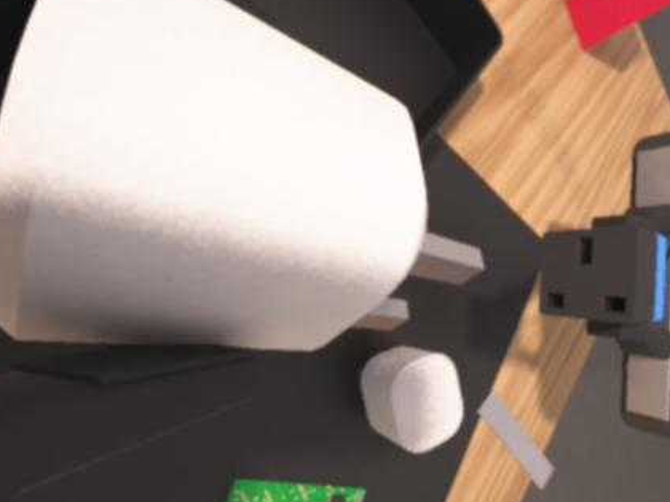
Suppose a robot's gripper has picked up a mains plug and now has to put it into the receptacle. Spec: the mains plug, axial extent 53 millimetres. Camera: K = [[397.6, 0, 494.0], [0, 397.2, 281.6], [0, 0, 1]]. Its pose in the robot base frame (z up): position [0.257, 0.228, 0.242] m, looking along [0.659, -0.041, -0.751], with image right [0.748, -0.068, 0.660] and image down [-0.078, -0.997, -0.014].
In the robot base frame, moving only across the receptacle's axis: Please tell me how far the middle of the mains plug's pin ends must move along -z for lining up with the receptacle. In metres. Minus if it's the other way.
0.002

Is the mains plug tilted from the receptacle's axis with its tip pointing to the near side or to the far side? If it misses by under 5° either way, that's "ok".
ok

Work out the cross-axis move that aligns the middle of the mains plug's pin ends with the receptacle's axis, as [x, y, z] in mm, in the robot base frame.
[-0.3, -0.6, -1.9]

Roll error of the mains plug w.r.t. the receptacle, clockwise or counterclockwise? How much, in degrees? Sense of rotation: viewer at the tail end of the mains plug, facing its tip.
Counterclockwise, 28°

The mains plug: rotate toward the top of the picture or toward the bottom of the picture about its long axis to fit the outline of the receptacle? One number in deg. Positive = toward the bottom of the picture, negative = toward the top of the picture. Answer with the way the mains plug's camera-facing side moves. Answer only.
28

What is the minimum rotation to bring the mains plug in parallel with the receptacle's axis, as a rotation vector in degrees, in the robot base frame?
[1, 0, 7]

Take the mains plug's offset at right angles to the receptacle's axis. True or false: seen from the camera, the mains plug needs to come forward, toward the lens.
False

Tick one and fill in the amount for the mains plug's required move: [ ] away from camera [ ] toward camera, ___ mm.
Away from camera, 2 mm

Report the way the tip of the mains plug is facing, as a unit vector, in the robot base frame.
[0.97, -0.24, -0.10]

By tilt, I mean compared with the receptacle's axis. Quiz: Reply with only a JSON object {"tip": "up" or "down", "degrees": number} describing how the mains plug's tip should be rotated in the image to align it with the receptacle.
{"tip": "up", "degrees": 7}

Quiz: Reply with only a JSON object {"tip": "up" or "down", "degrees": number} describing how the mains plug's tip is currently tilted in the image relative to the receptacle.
{"tip": "down", "degrees": 7}

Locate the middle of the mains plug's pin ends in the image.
(425, 251)

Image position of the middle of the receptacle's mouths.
(583, 273)

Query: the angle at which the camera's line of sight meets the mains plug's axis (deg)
54°

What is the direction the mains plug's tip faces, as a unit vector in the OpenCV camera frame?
[0.67, 0.16, 0.72]

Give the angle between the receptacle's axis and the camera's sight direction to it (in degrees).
30°

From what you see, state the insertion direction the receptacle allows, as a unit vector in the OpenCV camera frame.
[0.67, 0.04, 0.74]

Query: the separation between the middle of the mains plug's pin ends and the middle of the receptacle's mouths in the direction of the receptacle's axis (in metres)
0.067 m

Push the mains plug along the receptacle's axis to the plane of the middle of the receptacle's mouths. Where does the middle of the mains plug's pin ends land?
(589, 271)

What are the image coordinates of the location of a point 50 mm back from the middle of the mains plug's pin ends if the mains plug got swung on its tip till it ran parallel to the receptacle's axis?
(62, 207)
